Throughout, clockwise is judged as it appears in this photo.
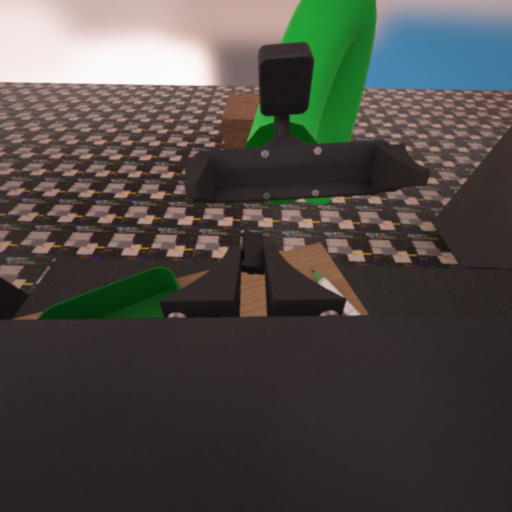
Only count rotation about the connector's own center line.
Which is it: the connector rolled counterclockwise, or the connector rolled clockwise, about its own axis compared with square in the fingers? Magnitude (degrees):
16 degrees clockwise

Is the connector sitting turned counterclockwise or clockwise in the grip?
clockwise
